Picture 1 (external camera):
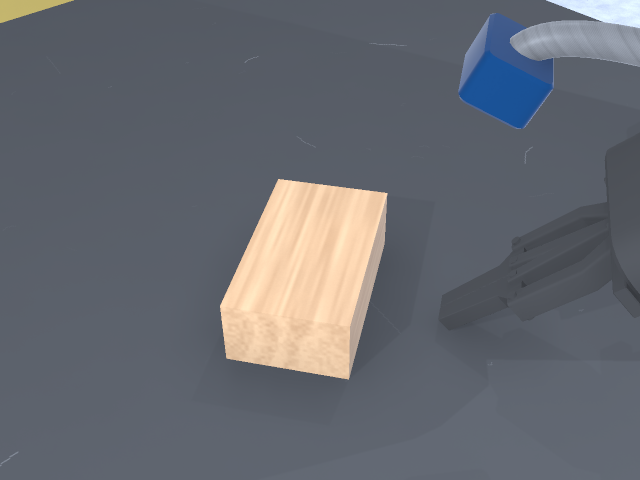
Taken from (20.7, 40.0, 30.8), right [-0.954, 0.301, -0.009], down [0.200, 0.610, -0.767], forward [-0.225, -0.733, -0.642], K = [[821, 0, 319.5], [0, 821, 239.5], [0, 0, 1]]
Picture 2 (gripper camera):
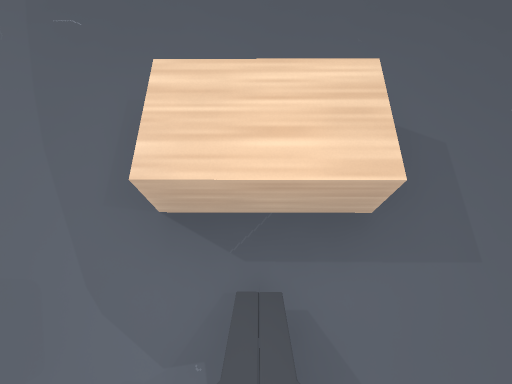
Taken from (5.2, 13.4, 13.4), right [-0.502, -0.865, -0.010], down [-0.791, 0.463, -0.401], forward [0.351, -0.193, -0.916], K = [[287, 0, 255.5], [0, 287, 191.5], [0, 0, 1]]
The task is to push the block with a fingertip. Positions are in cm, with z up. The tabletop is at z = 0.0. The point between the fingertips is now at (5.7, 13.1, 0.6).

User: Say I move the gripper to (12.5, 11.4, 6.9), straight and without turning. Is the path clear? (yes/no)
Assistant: yes

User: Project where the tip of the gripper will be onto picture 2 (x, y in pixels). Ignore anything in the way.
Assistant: (197, 56)

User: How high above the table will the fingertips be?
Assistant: 6.9 cm

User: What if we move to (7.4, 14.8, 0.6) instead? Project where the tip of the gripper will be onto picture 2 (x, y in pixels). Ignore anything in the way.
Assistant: (203, 284)

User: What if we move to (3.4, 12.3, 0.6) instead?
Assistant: (306, 343)

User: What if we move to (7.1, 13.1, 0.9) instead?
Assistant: (242, 270)
